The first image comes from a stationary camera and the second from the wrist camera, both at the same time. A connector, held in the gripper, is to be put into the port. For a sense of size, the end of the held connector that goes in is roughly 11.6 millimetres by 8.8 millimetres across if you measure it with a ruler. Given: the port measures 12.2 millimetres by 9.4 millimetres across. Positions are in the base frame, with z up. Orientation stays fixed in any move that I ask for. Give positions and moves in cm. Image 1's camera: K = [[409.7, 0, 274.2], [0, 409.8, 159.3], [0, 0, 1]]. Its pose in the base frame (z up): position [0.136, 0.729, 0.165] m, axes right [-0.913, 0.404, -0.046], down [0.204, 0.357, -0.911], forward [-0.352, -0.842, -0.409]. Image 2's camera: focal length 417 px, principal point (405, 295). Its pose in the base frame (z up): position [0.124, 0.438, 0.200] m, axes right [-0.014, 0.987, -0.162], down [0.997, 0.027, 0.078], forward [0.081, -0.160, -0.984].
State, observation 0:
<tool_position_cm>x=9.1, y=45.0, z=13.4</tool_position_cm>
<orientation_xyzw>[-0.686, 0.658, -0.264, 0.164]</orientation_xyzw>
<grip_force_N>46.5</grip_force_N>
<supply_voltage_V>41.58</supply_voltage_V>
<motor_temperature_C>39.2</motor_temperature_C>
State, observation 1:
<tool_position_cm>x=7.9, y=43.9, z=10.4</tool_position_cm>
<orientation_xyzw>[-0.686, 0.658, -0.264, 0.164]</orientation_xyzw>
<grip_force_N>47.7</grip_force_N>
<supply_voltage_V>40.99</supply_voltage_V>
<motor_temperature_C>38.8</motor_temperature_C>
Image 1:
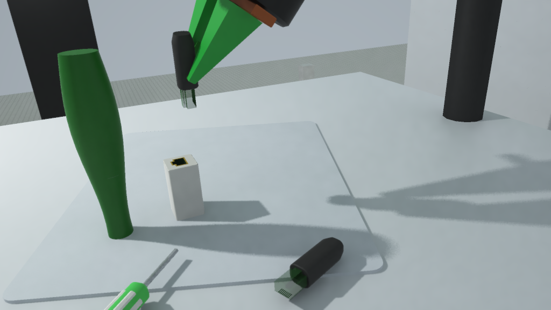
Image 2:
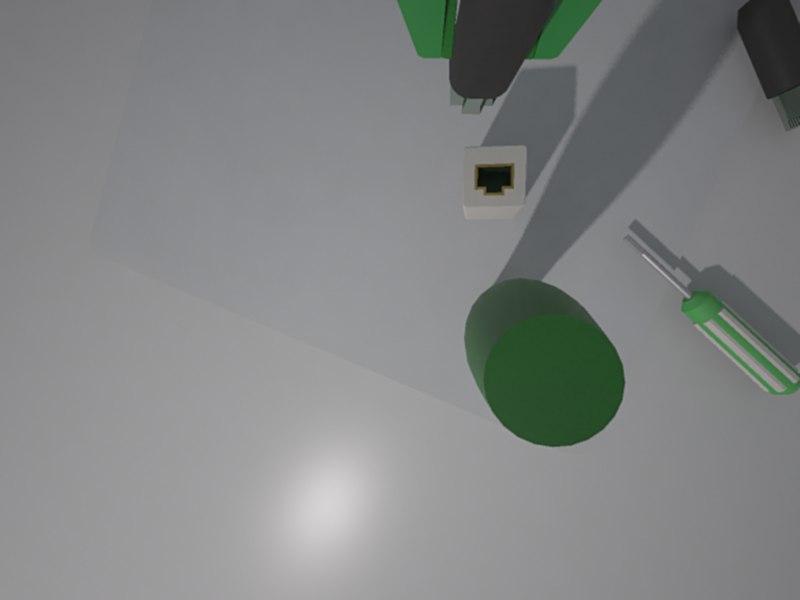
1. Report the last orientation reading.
[-0.686, 0.658, -0.264, 0.164]
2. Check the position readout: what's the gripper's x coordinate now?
7.9
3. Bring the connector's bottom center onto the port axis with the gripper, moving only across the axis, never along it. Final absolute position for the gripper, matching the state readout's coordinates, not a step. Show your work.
Now at x=7.9, y=43.9, z=10.4
Move by x=1.5, y=0.8, z=0.0
x: 7.9 + 1.5 = 9.4
y: 43.9 + 0.8 = 44.7
z: 10.4 + 0.0 = 10.4
Final answer: x=9.4, y=44.7, z=10.4
